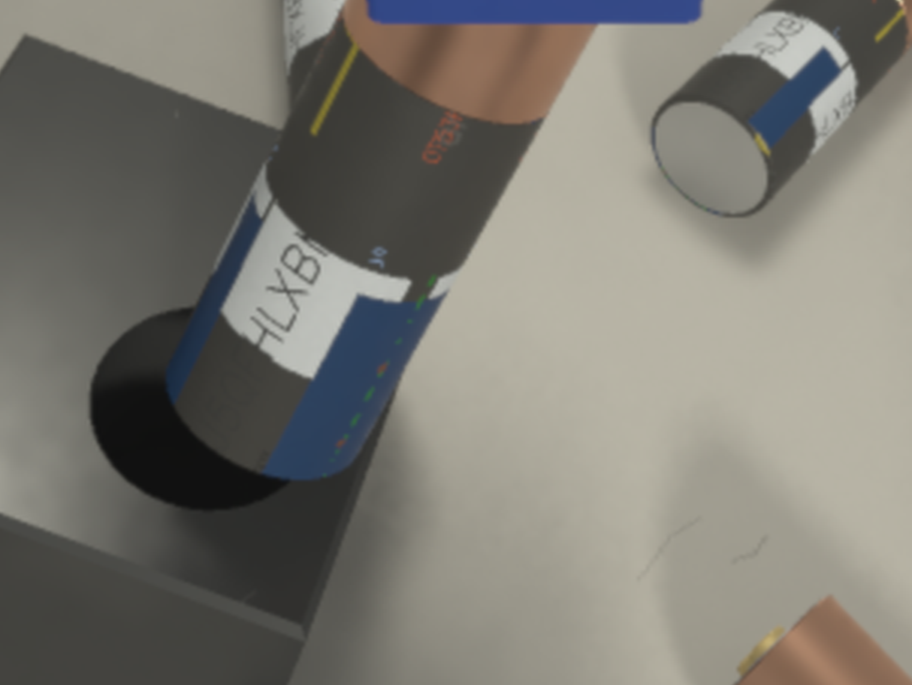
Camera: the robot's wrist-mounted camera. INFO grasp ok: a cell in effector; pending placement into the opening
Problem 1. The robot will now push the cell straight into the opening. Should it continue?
Not yet. Tilt the cell's back end 9° left and 20° closer to the camera, pivoting on its lower end. Shift the cell 5 mm left and 1 mm farther from the camera. Then guide it straight in.
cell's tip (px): [265, 404]
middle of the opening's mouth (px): [207, 404]
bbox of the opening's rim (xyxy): [88, 306, 321, 510]
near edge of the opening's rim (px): [175, 506]
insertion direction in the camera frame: [-0.27, 0.67, 0.69]
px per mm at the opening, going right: 11.4
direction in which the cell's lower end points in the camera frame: [-0.44, 0.81, 0.39]
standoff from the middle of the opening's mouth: 4 mm
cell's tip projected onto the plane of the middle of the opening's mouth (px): [257, 429]
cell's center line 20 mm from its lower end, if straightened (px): [306, 271]
